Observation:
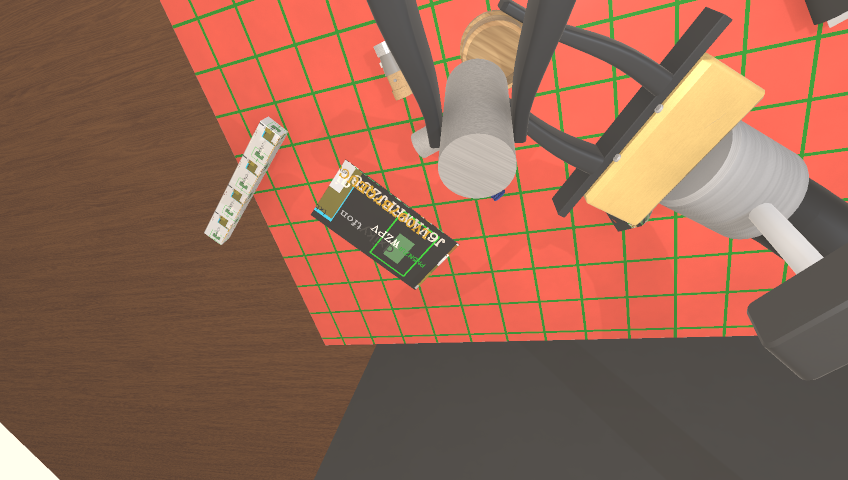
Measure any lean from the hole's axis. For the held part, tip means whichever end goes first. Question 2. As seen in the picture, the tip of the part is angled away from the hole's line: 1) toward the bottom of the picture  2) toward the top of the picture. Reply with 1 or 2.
2

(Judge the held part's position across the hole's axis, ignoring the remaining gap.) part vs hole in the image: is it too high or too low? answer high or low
low

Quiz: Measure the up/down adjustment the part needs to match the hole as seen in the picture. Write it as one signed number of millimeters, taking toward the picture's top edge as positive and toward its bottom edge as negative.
+3.7 mm

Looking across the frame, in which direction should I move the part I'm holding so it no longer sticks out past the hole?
To the right.
